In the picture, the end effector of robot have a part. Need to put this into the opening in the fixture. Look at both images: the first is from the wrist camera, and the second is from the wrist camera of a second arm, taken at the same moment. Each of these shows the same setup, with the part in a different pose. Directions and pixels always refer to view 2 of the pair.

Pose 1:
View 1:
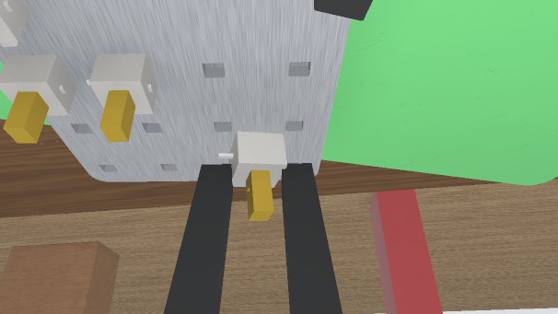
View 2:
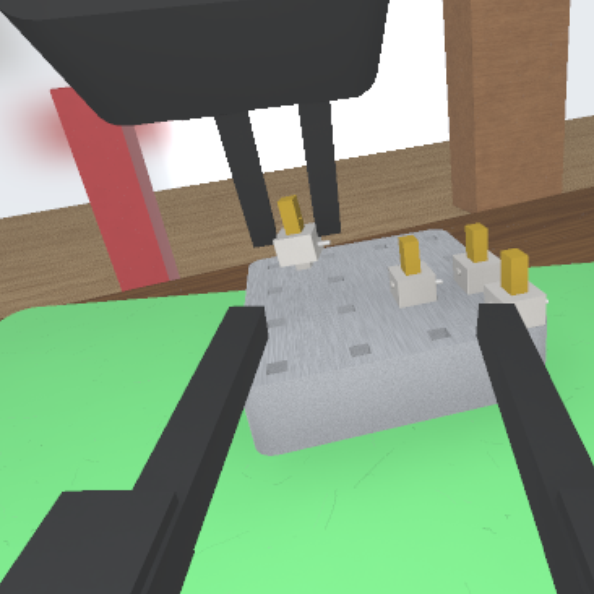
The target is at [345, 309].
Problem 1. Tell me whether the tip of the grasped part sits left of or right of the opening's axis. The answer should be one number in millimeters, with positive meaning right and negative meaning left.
-15.6

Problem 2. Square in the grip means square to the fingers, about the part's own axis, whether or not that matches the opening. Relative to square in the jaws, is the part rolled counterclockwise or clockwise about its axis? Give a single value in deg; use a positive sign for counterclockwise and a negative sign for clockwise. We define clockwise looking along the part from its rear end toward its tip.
-14

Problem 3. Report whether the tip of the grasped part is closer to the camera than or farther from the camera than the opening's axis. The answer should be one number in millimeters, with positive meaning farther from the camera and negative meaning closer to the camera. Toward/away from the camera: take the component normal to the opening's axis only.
17.6
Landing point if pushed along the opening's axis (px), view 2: [311, 299]
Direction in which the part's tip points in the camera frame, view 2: [0.19, 0.90, 0.38]

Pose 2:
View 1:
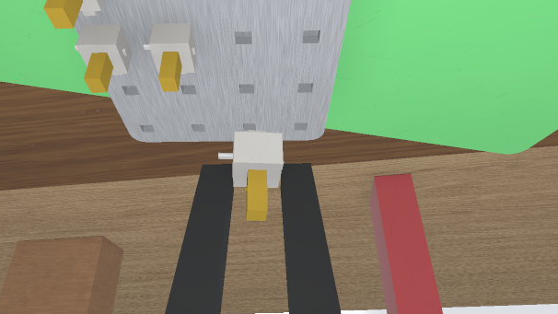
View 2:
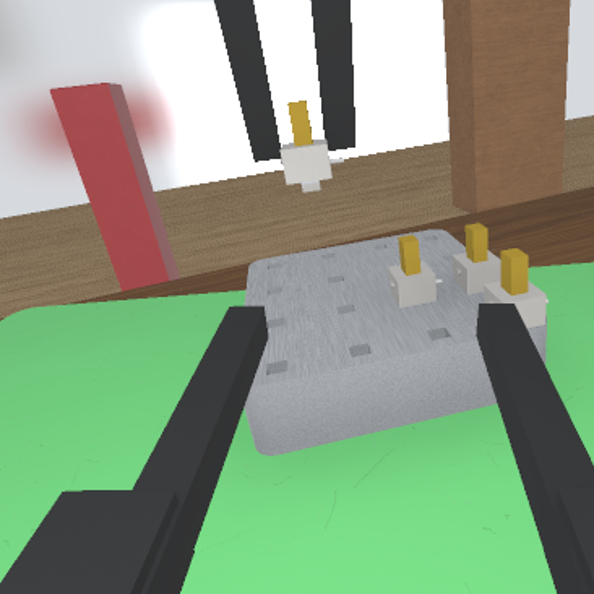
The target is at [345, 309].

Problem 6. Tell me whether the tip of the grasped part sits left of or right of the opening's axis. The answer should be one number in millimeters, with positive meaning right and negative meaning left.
-6.3

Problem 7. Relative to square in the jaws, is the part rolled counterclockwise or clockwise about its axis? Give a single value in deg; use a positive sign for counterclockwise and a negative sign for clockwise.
-5

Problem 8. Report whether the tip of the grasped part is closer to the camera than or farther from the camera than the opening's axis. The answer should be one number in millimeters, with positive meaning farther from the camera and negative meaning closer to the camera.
-4.0
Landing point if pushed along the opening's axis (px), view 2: [333, 315]
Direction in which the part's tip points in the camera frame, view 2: [0.11, 0.91, 0.40]

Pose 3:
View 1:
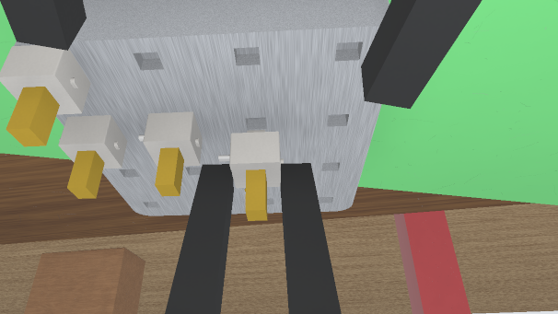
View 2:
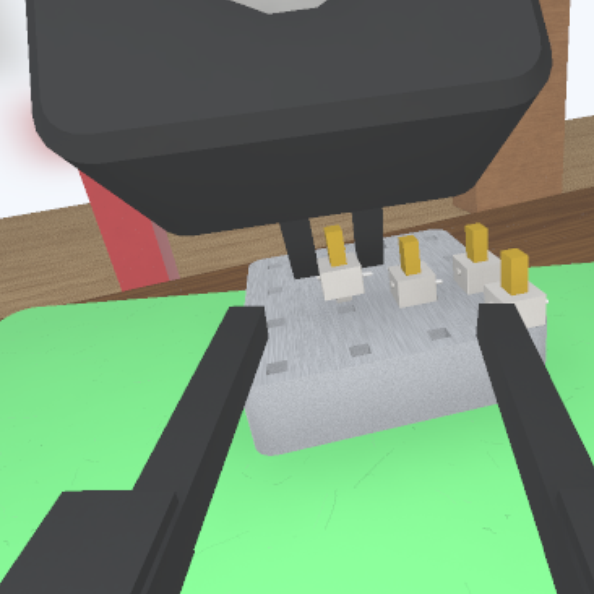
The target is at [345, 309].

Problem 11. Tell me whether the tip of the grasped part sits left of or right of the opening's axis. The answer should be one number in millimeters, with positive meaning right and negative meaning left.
-0.2

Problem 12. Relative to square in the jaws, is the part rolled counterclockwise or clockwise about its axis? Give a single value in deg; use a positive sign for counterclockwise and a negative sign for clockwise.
3

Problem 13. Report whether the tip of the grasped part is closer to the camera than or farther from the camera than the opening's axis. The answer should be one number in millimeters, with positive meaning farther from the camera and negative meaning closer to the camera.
0.0
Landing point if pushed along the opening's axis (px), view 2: [345, 309]
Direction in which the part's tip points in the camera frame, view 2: [0.12, 0.91, 0.40]
